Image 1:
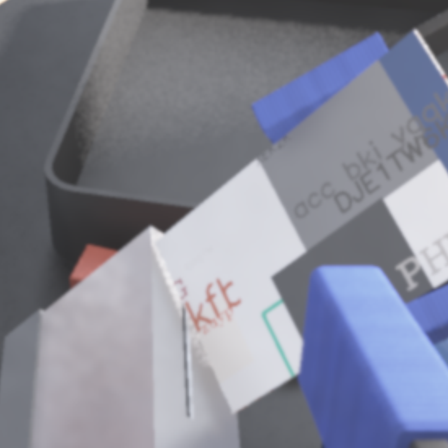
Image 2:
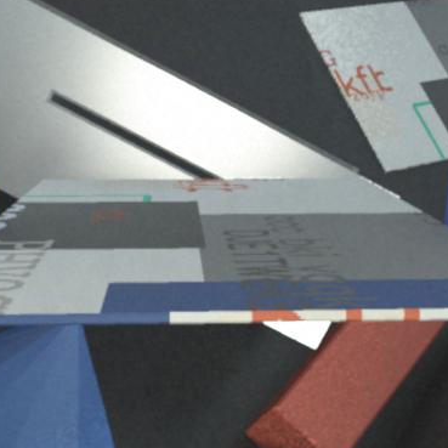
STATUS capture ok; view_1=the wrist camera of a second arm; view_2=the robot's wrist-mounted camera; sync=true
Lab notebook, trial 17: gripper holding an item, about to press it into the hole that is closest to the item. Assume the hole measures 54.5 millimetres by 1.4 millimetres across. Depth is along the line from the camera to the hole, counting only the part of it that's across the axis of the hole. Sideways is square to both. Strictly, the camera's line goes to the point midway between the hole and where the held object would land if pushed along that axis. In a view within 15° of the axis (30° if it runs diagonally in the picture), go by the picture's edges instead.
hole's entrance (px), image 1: [186, 333]
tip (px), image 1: [193, 325]
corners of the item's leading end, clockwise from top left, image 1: [156, 246], [158, 247], [232, 408], [230, 408]
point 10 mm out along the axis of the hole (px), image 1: [212, 315]
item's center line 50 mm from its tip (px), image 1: [341, 217]
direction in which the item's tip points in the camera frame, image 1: [-0.65, 0.50, 0.57]
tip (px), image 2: [204, 181]
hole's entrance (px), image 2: [195, 171]
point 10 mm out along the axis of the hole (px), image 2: [194, 176]
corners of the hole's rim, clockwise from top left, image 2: [58, 95], [331, 237], [327, 244], [54, 102]
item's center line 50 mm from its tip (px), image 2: [219, 233]
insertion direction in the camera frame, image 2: [-0.02, -0.16, 0.99]
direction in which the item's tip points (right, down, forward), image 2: [-0.05, -0.19, 0.98]
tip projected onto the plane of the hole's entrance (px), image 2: [204, 180]
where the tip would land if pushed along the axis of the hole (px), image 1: [187, 328]
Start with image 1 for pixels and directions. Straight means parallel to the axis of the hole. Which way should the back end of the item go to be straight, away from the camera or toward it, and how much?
Toward the camera, 2 degrees.
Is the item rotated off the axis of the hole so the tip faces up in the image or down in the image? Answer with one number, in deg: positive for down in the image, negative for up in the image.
1
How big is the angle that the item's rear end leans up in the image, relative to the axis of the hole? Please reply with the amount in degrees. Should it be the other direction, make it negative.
1
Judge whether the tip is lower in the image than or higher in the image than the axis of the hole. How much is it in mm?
higher, 0.9 mm
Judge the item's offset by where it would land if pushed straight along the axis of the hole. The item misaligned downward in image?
No
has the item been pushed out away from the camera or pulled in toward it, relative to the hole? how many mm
pushed out away from the camera, 2.0 mm
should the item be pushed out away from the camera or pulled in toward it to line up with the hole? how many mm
pulled in toward the camera, 2.0 mm
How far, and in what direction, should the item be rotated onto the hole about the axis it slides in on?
28 degrees clockwise
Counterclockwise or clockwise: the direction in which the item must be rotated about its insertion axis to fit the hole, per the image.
clockwise
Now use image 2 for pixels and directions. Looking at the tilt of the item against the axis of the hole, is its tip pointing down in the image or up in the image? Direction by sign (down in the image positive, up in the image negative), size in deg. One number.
-1
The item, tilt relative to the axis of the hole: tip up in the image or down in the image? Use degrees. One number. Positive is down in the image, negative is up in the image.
-1
